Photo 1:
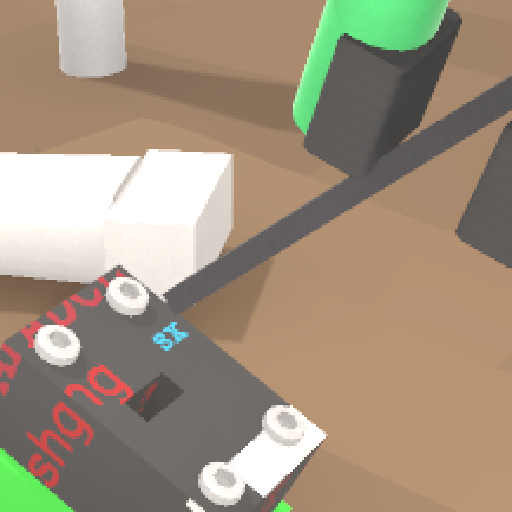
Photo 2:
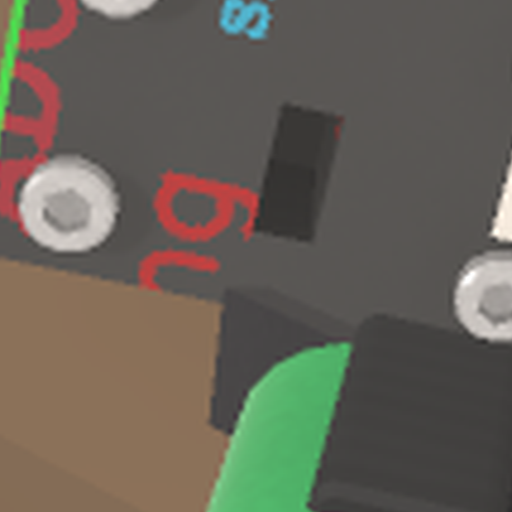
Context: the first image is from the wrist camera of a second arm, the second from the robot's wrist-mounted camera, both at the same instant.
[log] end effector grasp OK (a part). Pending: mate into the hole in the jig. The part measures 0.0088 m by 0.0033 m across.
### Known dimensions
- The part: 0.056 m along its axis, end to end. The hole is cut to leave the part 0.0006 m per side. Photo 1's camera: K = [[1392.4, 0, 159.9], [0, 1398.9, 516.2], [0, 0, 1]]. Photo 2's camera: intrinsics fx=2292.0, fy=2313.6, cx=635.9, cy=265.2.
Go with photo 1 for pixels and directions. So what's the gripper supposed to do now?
Swing the part's back end 28 degrees left and 12 degrees to the near side, pivoting on its tip. Roll it 2 degrees clockwise, as seen from its back end. Shift the part 3.5 mm right and 3.3 mm to the far side. Then guide it straight in.
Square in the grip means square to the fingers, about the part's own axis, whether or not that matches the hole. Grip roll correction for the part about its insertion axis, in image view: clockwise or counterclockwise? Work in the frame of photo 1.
clockwise
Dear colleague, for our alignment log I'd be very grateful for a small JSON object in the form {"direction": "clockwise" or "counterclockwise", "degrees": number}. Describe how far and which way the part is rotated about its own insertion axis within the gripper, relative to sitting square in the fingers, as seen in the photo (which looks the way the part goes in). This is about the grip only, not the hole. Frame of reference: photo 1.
{"direction": "counterclockwise", "degrees": 7}
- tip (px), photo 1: (179, 297)
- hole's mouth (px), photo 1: (155, 396)
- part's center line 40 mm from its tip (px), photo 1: (441, 135)
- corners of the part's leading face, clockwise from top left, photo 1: (162, 294), (184, 279), (196, 299), (175, 315)
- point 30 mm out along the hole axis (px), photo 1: (236, 247)
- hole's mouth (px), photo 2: (297, 174)
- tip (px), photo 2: (240, 356)
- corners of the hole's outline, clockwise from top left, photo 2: (282, 102), (345, 117), (313, 243), (251, 230)
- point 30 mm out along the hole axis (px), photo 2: (288, 374)
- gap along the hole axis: 21.0 mm
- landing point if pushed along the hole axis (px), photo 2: (251, 219)
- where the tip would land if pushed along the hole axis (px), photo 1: (126, 399)
